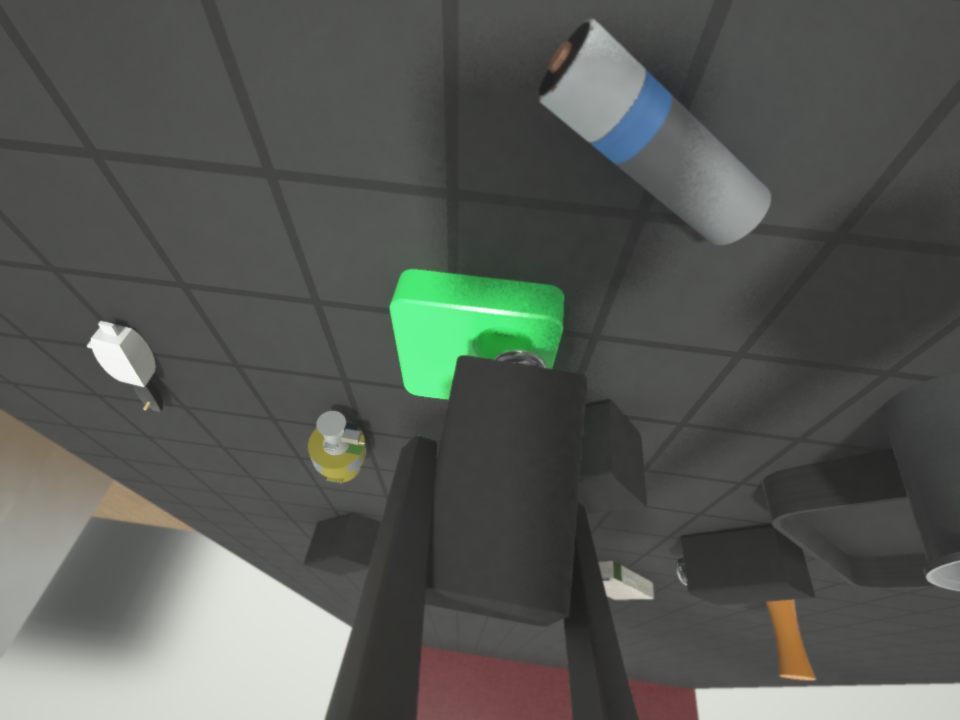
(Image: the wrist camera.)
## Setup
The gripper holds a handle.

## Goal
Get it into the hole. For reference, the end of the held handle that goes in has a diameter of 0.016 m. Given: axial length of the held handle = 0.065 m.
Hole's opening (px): (503, 348)
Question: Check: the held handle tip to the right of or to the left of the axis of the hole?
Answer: Right
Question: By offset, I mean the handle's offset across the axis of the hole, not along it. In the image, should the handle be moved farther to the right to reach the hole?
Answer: No
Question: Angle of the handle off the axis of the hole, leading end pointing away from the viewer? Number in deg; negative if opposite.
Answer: -2
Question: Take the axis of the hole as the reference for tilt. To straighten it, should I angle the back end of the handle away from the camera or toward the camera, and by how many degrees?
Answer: Toward the camera, 2 degrees
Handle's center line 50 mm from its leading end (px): (495, 537)
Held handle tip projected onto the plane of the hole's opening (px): (520, 353)
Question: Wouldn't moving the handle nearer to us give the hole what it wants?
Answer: Yes
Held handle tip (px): (519, 364)
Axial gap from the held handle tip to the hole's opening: 4 mm
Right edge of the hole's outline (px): (531, 351)
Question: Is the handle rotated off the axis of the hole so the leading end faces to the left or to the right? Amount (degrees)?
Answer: Right, 2°
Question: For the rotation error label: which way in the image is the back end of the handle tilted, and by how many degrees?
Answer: Left, 2°
